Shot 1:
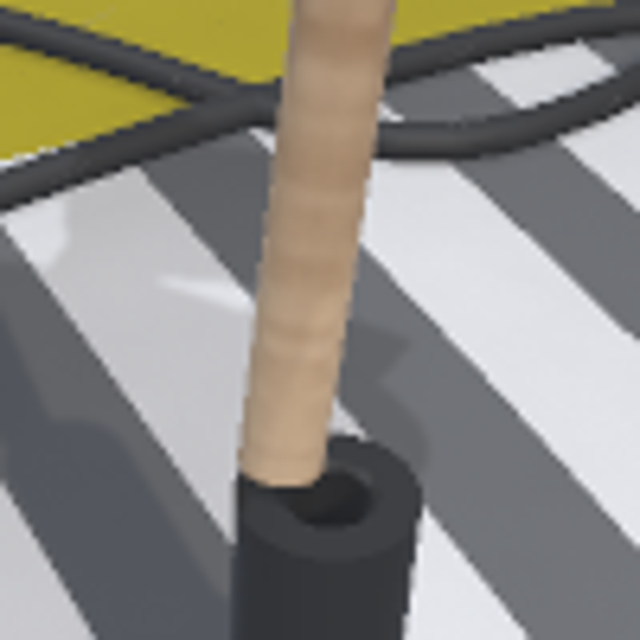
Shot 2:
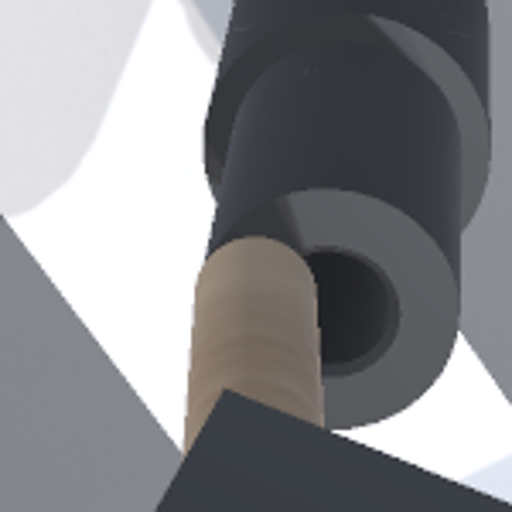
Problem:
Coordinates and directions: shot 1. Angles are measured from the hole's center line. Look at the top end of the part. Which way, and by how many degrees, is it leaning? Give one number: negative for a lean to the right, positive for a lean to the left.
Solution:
-4°

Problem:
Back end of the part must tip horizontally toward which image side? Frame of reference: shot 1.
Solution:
Left

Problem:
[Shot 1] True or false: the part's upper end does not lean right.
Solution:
false

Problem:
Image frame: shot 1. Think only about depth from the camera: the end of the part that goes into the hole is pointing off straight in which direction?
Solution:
Toward the camera

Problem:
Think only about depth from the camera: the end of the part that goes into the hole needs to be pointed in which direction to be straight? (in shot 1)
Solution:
Away from the camera

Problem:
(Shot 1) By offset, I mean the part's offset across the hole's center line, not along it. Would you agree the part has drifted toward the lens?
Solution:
No

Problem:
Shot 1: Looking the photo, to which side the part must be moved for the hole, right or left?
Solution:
Right

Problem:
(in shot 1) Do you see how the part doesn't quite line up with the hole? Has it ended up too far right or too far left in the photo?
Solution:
It's ended up too far left.

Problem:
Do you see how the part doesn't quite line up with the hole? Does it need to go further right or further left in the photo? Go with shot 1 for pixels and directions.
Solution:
It needs to go further right.
